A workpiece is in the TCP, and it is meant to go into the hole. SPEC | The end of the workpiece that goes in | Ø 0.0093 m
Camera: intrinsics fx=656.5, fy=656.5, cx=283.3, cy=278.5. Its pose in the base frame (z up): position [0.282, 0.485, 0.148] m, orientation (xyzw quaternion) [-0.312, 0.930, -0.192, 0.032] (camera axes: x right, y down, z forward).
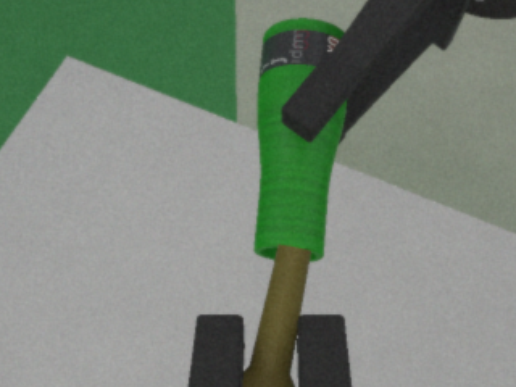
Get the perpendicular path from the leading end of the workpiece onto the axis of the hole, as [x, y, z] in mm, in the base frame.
[5.5, -9.8, -56.2]

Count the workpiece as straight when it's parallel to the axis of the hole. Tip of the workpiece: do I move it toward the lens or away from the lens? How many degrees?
Away from the lens, 11°

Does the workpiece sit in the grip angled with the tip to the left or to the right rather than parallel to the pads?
right

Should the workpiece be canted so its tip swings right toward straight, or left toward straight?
Left

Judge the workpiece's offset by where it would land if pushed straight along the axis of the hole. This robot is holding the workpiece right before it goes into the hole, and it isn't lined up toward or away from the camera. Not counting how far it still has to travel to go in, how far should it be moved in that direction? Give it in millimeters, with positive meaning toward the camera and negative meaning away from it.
-57.3 mm

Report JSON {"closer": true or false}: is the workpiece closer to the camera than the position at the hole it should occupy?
{"closer": true}
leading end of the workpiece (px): [294, 248]
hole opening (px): [288, 254]
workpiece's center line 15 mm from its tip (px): [281, 314]
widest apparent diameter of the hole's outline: 56 px
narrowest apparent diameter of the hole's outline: 13 px
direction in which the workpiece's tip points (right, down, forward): [0.20, -0.98, 0.00]
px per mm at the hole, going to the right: 3.2
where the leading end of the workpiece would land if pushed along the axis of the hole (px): [299, 196]
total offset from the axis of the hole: 57.4 mm
